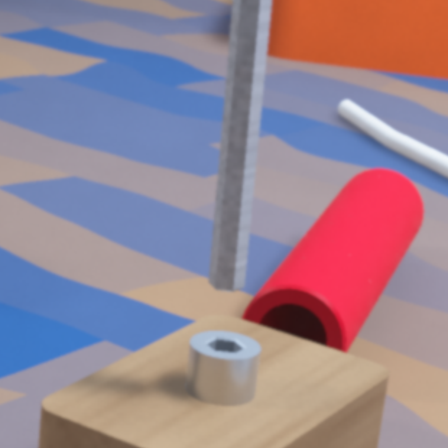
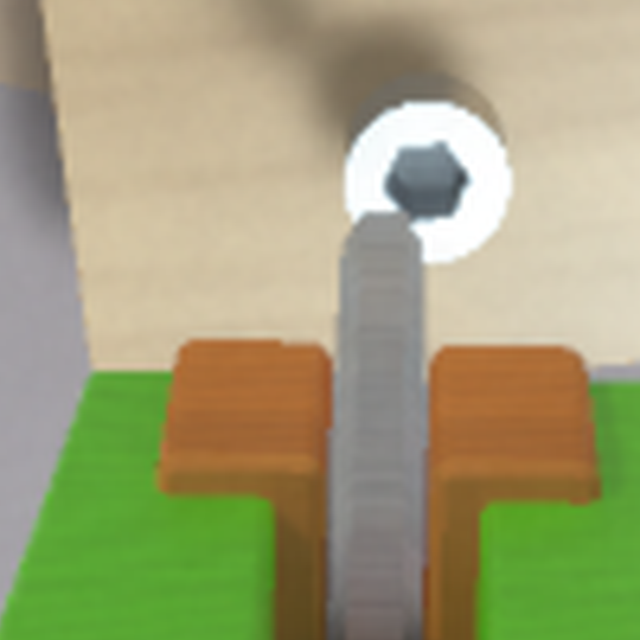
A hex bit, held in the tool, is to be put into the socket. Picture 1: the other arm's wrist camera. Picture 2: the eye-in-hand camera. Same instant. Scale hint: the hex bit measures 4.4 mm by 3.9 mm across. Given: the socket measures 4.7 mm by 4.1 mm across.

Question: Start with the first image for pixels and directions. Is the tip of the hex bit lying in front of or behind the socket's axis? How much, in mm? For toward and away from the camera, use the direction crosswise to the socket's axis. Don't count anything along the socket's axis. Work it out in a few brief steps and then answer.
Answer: The first image: tip at (226, 286), socket at (225, 344)
The second image: tip at (383, 243), socket at (426, 183)
Let g be the gap along the axis, d the offset away from the first image's camera, and s the offset to the right in the first image
s ≈ -0.7 mm
In the first image it looks 7.0 mm out along the axis: 0.92 g + 0.38 d = 7.0
In the second image it looks -2.3 mm across the axis (right is positive): 0.84 d + 0.54 s = -2.3
Solving: g = 8.6 mm, d = -2.3 mm
Answer: in front, 2.3 mm
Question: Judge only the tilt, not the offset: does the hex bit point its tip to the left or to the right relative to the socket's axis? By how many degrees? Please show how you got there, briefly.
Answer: Tip at (226, 286)
30 mm back along its center line: (248, 43)
If it were straight, that would be at (254, 44)
The difference has a component of 6.0 px to the left
At about 8.7 px/mm, that's 6.0 / 8.7 = 0.7 mm
Its rear end leans asin(0.7 / 30) = 1° that way, so its tip points to the right
Answer: right, 1°
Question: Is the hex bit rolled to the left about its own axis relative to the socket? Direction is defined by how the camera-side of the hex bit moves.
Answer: yes
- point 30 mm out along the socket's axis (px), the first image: (252, 112)
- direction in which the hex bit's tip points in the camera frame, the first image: [-0.06, 0.94, 0.34]
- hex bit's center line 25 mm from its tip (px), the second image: (380, 393)
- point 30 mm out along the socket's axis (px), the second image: (430, 367)
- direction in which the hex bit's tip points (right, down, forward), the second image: [0.03, -0.37, 0.93]
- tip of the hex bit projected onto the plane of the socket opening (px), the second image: (384, 195)
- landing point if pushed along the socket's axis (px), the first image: (218, 351)
